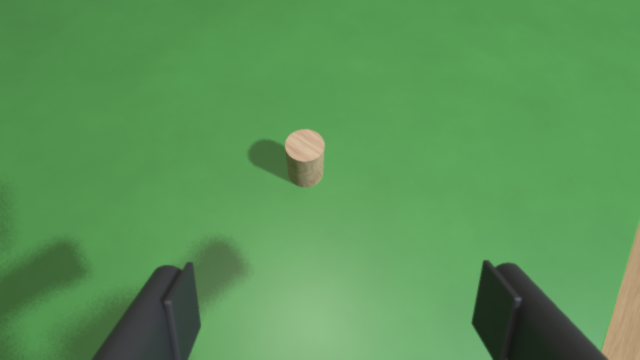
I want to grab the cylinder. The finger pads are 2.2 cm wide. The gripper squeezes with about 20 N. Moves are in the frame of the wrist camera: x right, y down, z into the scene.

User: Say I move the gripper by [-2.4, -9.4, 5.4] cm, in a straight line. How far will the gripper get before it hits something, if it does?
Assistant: All the way

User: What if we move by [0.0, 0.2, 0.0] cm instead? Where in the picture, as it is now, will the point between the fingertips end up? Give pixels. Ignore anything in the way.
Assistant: [338, 300]

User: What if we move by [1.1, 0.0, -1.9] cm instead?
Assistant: [391, 319]
